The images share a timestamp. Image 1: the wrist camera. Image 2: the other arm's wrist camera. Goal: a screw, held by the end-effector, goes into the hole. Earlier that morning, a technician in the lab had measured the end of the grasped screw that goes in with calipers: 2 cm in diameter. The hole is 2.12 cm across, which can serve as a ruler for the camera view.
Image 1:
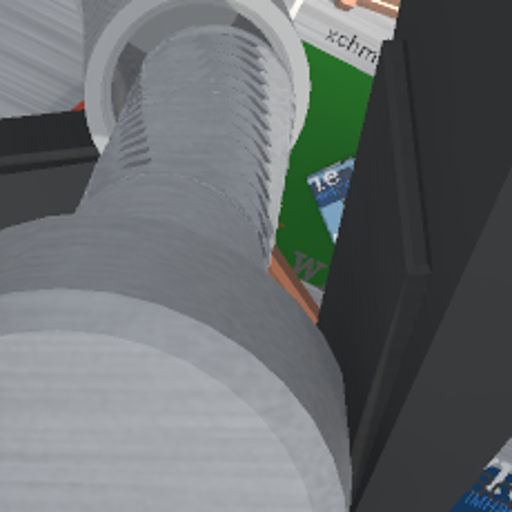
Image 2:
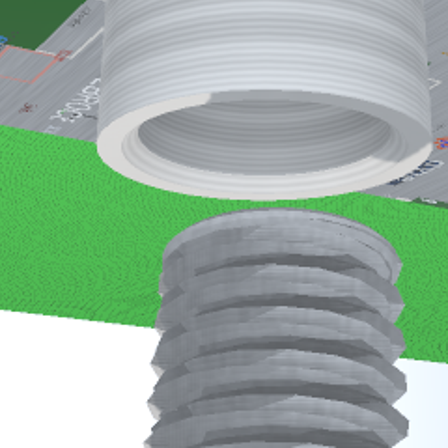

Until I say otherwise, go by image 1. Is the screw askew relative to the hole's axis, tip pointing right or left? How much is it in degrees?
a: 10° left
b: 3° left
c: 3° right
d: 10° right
d

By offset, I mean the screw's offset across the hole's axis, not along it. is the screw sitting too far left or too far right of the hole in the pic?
too far right

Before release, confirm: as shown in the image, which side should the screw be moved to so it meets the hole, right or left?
Left

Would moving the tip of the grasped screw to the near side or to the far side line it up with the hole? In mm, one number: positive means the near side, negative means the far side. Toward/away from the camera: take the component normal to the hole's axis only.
-1.0

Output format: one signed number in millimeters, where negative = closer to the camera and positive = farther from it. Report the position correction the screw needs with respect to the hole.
1.0
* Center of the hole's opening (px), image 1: [196, 95]
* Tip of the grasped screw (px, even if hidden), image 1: [214, 105]
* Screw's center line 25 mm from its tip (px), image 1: [189, 186]
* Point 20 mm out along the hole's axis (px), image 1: [207, 149]
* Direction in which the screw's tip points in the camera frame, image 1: [0.18, -0.59, 0.78]
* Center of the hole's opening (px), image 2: [265, 151]
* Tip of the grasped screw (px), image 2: [280, 257]
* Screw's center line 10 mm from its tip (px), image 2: [278, 379]
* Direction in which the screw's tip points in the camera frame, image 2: [0.01, -0.78, 0.62]
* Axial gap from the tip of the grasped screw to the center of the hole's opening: 8.5 mm
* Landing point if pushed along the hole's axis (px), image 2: [280, 157]
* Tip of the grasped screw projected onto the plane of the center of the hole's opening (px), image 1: [209, 84]

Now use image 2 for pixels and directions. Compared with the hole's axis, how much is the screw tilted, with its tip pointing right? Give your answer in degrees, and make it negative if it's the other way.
1

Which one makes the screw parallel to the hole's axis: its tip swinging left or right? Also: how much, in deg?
1° left

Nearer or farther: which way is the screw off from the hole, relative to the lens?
Farther

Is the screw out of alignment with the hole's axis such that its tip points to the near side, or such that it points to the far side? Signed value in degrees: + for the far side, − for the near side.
10

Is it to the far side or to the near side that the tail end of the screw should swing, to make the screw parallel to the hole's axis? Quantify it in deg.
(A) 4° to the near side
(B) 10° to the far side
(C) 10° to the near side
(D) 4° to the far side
B
